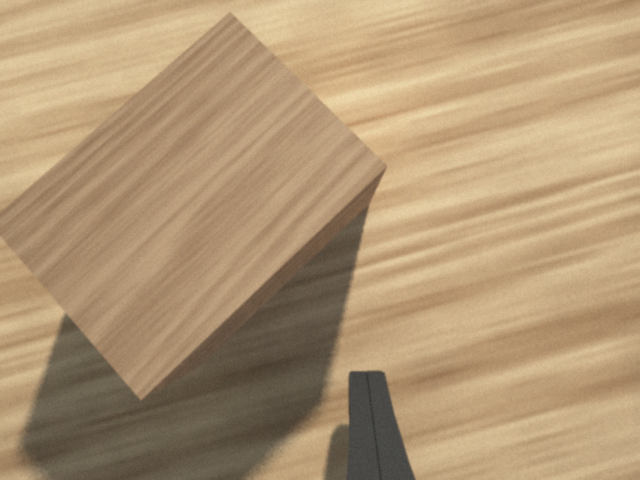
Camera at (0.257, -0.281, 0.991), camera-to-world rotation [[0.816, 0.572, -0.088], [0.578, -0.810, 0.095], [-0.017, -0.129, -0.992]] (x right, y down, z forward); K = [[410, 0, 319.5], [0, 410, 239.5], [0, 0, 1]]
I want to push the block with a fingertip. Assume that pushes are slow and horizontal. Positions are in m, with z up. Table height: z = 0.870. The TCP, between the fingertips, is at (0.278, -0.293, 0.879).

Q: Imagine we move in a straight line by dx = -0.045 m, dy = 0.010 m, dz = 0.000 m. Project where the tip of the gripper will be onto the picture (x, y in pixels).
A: (249, 249)

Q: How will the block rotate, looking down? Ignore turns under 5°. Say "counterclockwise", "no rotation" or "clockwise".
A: no rotation
